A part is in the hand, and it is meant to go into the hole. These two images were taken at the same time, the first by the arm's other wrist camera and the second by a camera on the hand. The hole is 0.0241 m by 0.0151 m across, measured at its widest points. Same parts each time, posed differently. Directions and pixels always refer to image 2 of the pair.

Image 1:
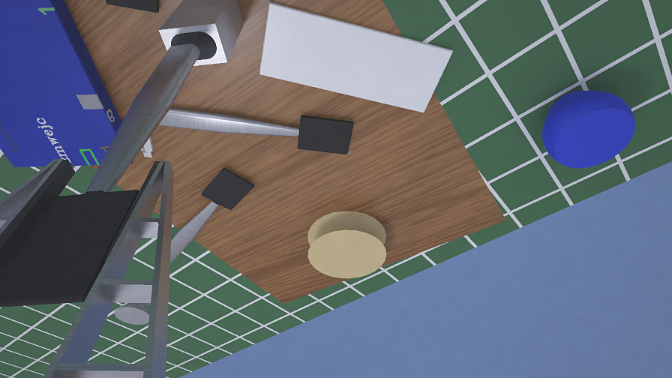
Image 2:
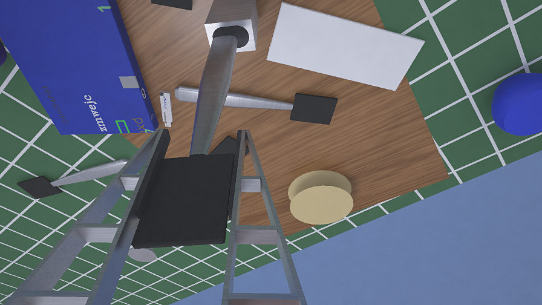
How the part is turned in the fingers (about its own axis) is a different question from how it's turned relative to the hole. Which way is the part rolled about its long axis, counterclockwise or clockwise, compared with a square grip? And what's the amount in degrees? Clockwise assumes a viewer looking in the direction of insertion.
7° counterclockwise
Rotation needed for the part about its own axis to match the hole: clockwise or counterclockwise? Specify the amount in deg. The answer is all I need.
0°

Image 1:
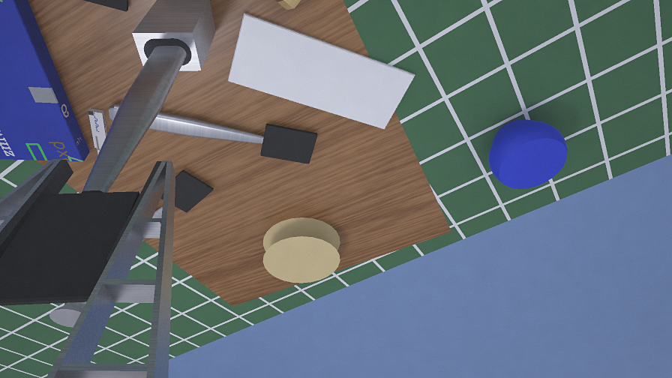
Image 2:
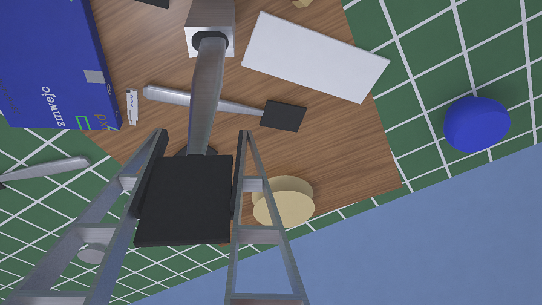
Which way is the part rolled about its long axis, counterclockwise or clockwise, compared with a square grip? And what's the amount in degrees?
0°
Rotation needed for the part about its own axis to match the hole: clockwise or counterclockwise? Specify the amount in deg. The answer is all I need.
0°
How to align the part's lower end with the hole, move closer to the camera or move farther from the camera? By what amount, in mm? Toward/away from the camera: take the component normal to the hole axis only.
3 mm farther
